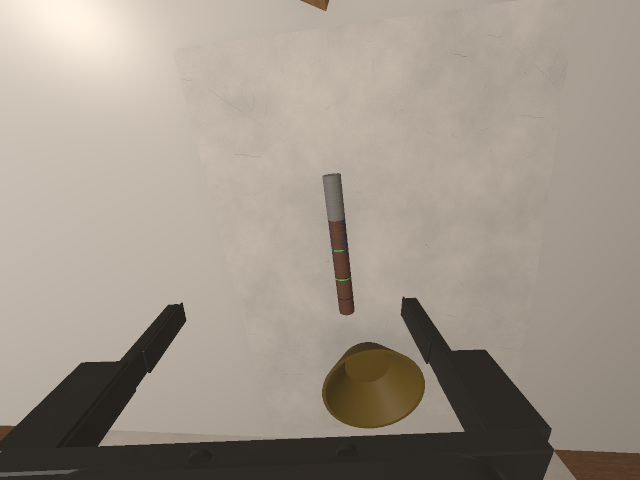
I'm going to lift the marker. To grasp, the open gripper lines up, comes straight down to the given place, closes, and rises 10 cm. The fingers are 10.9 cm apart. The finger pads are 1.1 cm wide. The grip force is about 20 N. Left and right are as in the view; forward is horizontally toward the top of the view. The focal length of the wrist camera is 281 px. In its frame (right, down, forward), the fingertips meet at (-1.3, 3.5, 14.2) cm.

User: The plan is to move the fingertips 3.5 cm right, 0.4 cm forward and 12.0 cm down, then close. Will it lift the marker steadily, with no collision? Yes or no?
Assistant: No
